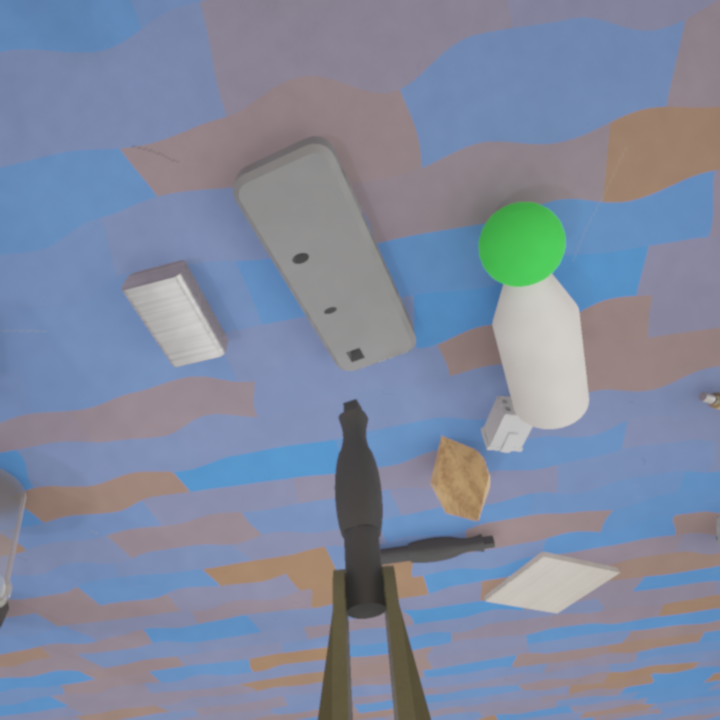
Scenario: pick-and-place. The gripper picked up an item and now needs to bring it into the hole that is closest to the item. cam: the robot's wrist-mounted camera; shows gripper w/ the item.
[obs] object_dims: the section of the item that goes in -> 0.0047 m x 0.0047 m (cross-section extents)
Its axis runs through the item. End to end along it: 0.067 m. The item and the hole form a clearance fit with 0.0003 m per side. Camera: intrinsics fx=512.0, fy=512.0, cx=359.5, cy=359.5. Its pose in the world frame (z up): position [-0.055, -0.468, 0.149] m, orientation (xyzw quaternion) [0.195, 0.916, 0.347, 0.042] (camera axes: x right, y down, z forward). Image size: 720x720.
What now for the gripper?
Shift the item 2 mm right and 2 mm toward the camera. Then guide it straight in.
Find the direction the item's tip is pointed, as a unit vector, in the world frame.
[0.00, 0.00, -1.00]
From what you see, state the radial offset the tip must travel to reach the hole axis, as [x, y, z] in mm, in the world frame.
[-3.0, -1.3, 0.0]
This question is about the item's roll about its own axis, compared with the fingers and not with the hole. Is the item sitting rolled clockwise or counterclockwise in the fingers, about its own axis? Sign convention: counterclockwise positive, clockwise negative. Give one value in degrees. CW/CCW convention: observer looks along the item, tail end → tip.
20
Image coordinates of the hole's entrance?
[355, 355]
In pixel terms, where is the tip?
[352, 405]
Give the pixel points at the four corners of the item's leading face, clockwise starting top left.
[343, 402], [356, 398], [361, 407], [348, 411]
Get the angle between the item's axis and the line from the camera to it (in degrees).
46
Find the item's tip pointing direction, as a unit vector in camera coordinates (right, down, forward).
[-0.06, -0.65, 0.76]
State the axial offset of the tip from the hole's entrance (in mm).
23
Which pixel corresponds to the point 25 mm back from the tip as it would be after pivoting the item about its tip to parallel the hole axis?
[356, 466]
